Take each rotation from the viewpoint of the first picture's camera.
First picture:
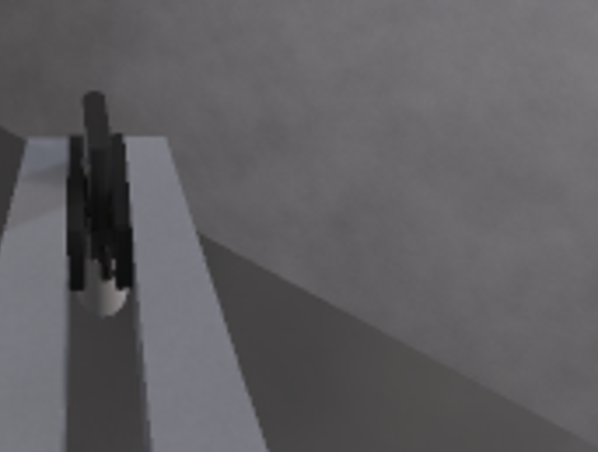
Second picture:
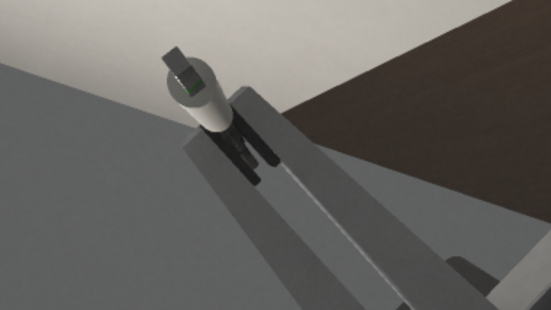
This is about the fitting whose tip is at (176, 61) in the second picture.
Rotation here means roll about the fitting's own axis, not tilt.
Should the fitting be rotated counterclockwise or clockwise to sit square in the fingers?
Clockwise
